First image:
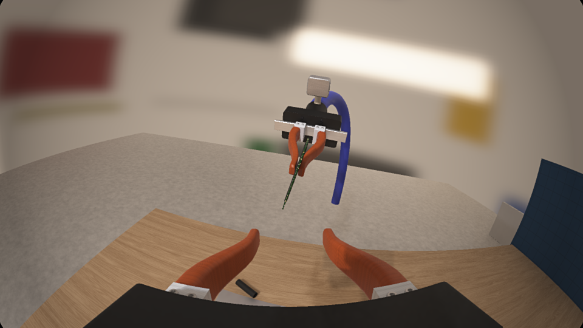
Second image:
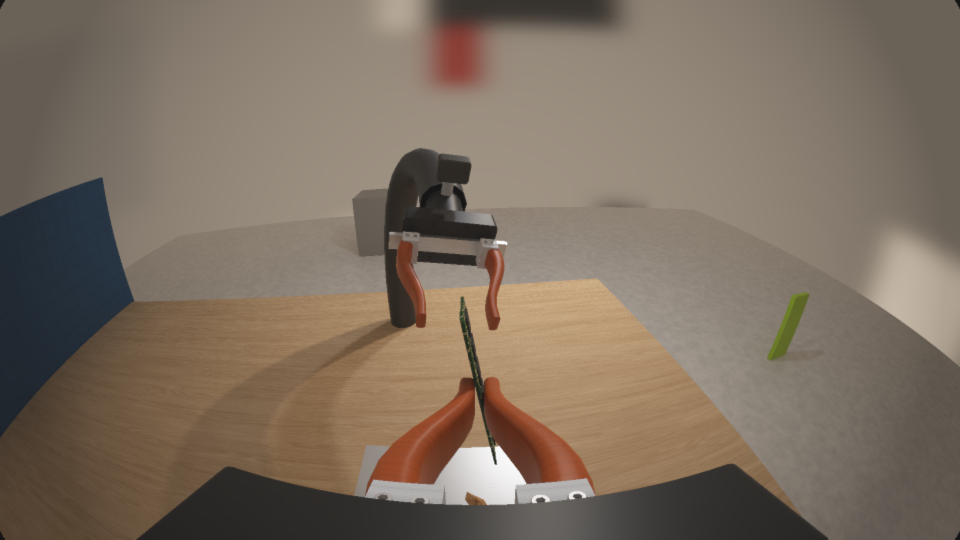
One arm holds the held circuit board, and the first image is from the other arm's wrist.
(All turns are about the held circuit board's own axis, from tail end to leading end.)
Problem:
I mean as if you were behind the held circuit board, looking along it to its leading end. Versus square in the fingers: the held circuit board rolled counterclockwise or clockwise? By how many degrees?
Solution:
counterclockwise, 11°
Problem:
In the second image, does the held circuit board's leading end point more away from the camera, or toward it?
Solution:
away
